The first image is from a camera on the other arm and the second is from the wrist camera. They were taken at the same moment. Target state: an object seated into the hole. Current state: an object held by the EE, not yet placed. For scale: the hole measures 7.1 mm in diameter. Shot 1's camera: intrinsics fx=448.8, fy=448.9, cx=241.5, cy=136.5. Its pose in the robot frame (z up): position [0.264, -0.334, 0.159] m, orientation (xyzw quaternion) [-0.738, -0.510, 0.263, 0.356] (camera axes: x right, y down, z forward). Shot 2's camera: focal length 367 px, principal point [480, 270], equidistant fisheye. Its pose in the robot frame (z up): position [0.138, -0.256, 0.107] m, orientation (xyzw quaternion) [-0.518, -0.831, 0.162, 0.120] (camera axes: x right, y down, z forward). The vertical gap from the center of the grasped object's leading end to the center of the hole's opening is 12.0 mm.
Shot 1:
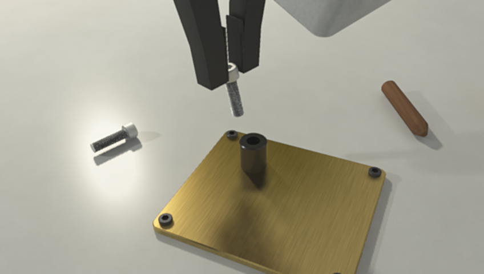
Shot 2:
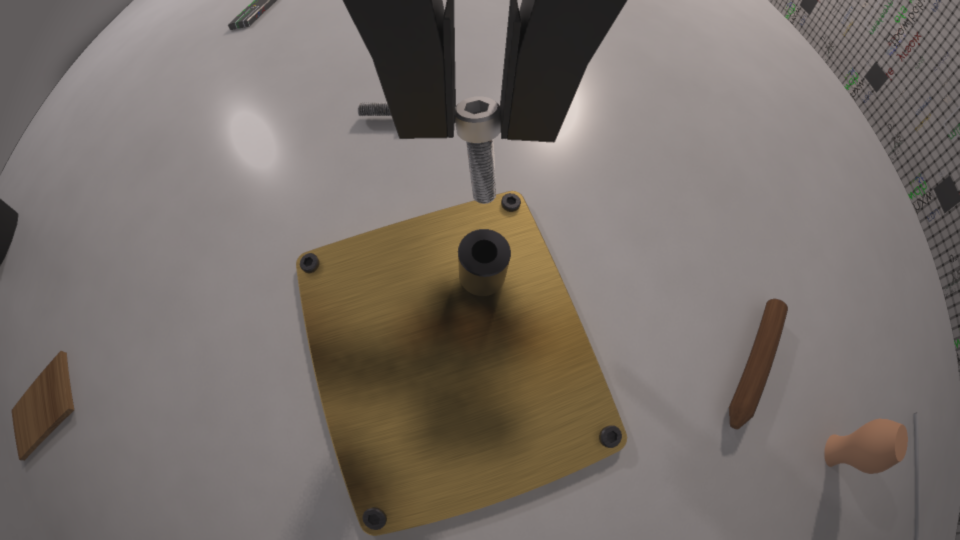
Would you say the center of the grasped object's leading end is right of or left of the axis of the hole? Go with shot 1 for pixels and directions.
Left

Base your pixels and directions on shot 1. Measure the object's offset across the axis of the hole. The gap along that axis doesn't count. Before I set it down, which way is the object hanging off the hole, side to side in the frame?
Left

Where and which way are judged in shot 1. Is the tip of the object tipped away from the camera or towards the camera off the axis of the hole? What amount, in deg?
Towards, 1 degree

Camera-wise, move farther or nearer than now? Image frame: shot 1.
Nearer

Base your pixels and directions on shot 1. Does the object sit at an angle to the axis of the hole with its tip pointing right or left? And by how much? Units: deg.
Right, 9 degrees

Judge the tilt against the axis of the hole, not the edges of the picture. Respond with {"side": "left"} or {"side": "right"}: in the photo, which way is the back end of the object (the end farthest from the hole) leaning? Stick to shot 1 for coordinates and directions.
{"side": "left"}
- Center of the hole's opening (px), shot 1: [253, 140]
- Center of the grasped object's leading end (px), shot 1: [238, 114]
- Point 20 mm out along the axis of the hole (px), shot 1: [252, 107]
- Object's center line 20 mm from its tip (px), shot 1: [230, 79]
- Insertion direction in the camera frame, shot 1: [0.02, 0.79, 0.61]
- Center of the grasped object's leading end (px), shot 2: [484, 195]
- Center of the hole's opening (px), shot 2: [484, 251]
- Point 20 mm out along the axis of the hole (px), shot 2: [488, 210]
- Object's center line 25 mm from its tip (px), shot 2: [477, 113]
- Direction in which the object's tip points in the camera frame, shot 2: [0.07, 0.51, 0.86]
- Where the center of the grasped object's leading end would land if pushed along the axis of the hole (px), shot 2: [482, 220]
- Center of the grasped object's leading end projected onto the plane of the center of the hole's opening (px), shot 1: [239, 133]

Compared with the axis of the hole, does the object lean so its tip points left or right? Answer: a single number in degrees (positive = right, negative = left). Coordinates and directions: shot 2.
+6

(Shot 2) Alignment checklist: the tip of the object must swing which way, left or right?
left

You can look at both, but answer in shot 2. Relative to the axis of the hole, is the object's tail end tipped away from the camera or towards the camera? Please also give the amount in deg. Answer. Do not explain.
Away, 7 degrees

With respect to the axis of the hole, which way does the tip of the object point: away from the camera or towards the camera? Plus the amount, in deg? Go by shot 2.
Towards, 7 degrees
